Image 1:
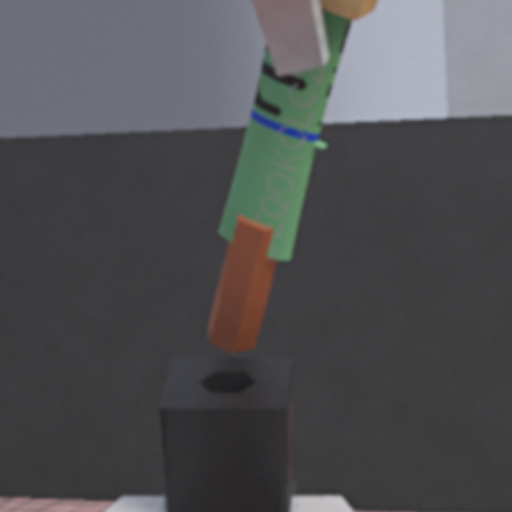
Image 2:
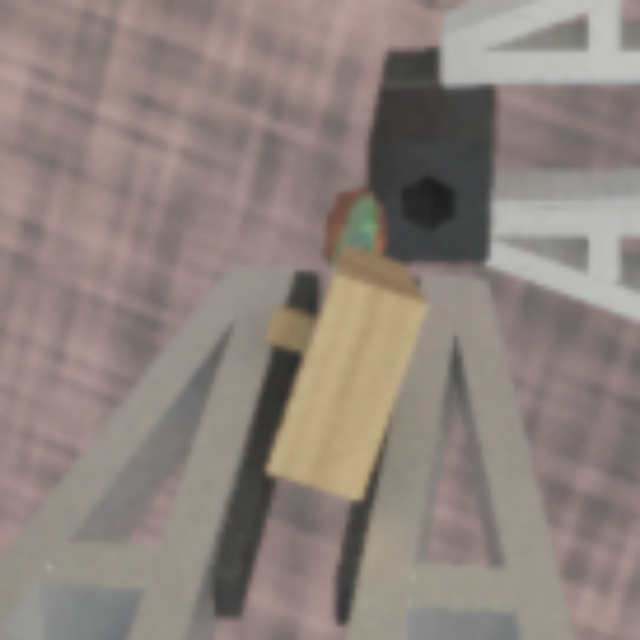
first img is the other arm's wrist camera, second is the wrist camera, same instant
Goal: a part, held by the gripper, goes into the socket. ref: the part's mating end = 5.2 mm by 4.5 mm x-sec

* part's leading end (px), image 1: [230, 339]
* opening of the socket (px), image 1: [227, 381]
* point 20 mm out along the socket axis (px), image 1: [219, 184]
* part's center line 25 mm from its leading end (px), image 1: [288, 111]
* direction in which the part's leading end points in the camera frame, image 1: [-0.25, 0.85, 0.46]
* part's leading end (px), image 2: [355, 214]
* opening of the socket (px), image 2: [428, 203]
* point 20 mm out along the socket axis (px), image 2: [413, 317]
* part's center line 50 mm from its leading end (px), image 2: [348, 374]
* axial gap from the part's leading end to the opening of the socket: 1.5 mm
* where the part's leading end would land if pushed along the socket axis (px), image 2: [356, 206]
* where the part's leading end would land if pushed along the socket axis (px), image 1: [231, 353]

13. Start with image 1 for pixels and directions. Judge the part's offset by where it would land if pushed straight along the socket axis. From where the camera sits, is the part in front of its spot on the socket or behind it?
behind

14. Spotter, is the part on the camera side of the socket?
No

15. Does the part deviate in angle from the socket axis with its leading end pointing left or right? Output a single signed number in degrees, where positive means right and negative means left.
-14

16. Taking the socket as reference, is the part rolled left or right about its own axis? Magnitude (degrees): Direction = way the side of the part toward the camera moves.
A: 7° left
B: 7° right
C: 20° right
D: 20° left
D

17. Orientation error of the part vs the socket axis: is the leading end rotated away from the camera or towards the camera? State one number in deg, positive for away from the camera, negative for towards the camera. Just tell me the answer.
7

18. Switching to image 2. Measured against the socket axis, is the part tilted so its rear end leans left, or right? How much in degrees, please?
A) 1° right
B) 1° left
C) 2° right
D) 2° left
C

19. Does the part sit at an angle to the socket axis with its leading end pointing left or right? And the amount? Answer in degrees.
left, 2°
